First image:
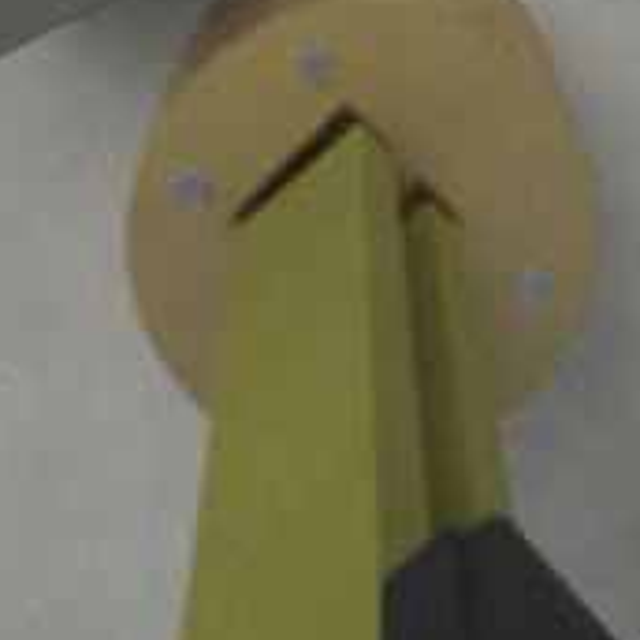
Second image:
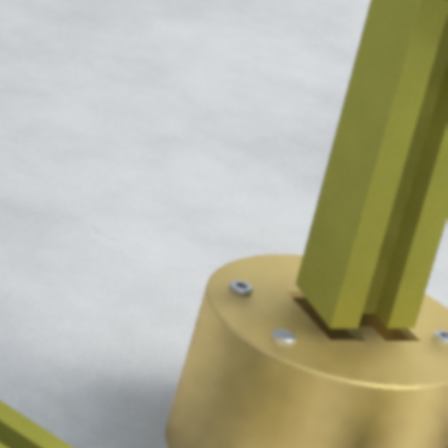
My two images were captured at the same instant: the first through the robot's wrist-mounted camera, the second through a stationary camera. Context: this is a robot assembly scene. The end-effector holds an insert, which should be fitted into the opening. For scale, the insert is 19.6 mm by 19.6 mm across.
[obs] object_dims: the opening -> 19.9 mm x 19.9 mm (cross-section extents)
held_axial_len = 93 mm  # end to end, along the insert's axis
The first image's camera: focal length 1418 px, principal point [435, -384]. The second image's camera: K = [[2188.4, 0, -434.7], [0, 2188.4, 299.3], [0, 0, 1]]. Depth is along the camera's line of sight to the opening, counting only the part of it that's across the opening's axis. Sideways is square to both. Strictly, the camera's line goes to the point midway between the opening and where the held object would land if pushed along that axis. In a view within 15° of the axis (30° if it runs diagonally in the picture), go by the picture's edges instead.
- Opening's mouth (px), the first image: [345, 221]
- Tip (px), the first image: [351, 232]
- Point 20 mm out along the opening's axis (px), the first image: [340, 300]
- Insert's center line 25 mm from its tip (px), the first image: [354, 345]
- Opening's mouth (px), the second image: [352, 315]
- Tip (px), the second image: [354, 305]
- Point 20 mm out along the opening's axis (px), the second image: [377, 237]
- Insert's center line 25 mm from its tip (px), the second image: [381, 207]
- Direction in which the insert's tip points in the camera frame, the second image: [-0.06, 0.87, 0.50]
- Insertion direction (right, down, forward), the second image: [-0.11, 0.87, 0.49]
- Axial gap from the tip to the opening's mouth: 3 mm
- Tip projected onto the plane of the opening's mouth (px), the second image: [350, 316]
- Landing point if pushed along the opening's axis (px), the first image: [351, 222]

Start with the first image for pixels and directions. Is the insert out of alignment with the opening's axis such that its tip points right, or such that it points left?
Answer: Left

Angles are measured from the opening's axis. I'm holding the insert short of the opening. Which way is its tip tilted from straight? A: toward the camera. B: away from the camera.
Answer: A

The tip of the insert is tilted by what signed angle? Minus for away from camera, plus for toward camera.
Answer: +1.6°

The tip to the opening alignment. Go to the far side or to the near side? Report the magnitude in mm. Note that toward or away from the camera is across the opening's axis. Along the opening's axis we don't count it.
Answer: 0 mm

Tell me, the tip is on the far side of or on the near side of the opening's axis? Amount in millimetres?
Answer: 0 mm
